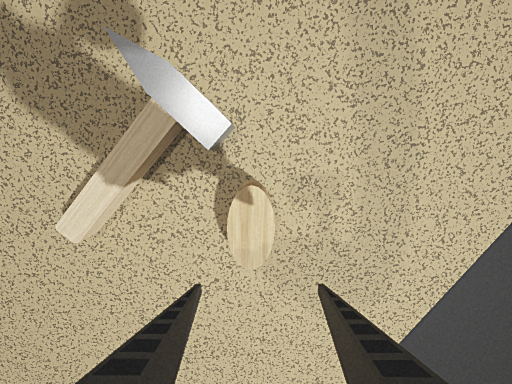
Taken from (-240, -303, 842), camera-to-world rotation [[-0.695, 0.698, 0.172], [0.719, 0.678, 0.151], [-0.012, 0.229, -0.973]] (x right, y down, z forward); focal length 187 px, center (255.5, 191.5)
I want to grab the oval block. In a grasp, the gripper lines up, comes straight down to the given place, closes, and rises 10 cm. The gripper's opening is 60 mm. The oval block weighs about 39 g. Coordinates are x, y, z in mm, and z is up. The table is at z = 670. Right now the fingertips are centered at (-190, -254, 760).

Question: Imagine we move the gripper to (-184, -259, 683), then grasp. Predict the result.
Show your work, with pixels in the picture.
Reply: Open fingertips: (218, 227) and (283, 227)
Their height above the table: 13 mm
Way in: clear.
The fingers overlap it by 15 mm from their tips.
Width at the pads: 39 mm
Once gripped, the pads press on it head-on.
Weight: about 39 g
Center of mass: (251, 223), 5 mm horizontally from the middle of where it's gripped
The pads can hold that.
Answer: It's held firmly, and lifts cleanly.

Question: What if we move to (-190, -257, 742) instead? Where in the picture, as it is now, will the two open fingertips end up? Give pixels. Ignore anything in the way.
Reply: (205, 263) and (304, 263)

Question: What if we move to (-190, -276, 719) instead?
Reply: (194, 228) and (278, 227)

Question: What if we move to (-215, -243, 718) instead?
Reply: (252, 234) and (335, 233)

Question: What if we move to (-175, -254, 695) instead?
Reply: (212, 243) and (281, 243)
